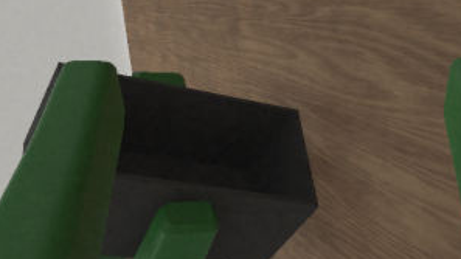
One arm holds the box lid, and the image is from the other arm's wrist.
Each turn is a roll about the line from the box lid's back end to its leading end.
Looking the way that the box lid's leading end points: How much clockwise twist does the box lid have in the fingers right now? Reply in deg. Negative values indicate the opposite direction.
-6

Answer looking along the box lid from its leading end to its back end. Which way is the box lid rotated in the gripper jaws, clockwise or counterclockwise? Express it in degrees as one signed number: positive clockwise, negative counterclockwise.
6

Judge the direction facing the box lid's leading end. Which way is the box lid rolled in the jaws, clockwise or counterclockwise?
clockwise
